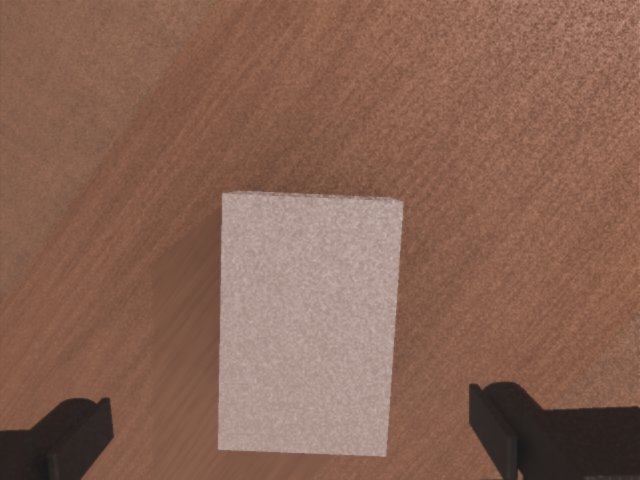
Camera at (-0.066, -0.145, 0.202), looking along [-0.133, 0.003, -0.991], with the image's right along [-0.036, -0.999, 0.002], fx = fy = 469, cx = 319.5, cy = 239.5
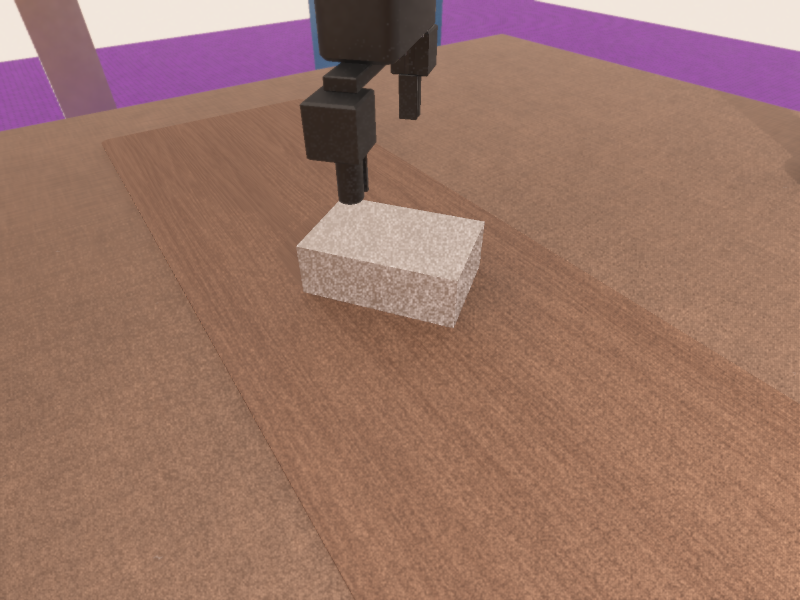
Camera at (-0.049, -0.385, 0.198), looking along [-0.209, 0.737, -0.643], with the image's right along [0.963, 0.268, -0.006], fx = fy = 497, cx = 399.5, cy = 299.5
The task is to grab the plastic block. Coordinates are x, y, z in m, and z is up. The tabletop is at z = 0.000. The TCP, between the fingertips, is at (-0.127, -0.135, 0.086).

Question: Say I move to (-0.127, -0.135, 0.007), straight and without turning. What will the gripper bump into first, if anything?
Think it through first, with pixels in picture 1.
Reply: Path of the gripper's tip: (290, 410) to (301, 320)
Height above the table: 0.086 m to 0.007 m
Nothing is in the way.
Answer: Nothing
